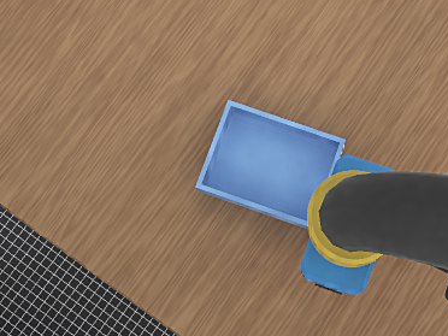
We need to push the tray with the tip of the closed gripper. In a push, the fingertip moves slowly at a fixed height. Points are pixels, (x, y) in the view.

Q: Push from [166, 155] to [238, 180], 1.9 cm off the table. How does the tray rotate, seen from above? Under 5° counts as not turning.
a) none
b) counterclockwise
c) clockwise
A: b
